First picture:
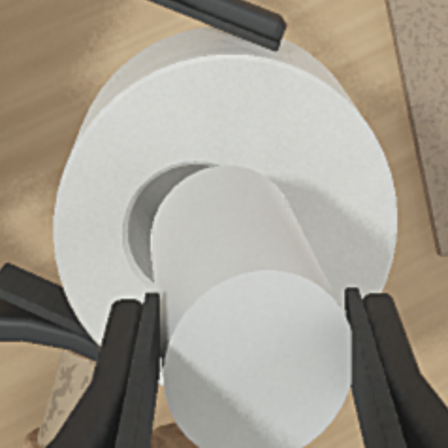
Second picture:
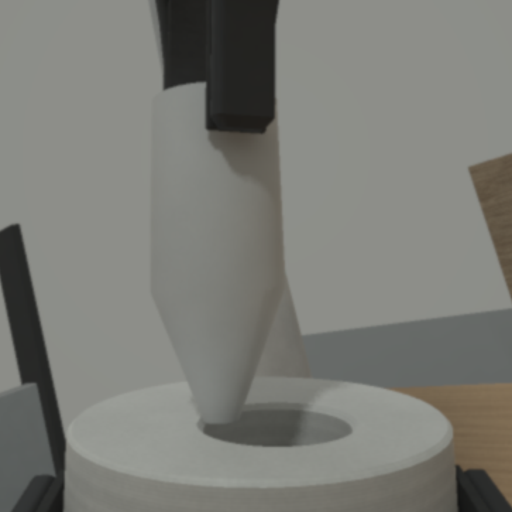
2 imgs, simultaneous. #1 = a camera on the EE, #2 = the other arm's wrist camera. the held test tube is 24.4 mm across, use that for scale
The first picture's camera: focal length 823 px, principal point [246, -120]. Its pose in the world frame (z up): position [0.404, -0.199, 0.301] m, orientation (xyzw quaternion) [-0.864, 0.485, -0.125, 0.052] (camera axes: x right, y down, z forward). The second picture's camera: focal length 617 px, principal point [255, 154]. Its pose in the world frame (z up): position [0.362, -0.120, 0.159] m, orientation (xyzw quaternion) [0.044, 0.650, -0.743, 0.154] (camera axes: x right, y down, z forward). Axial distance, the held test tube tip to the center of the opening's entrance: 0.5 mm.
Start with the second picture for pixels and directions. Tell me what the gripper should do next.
Tilt the held test tube's tail end 5° towards the camera, pivoting on its tip. Shift the held test tube 10 mm right and 1 mm away from the camera. Then guide it straight in.
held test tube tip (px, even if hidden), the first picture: [208, 185]
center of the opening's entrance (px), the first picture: [193, 232]
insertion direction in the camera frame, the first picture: [-0.07, -0.03, 1.00]
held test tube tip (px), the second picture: [221, 420]
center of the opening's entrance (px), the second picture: [277, 421]
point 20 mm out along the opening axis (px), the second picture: [275, 303]
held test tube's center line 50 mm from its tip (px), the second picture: [215, 139]
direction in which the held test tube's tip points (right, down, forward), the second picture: [0.04, 0.97, -0.24]
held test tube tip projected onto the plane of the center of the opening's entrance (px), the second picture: [221, 423]
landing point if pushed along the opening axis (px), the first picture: [208, 184]

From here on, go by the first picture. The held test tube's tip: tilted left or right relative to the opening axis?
left

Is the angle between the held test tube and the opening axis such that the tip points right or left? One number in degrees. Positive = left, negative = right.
5
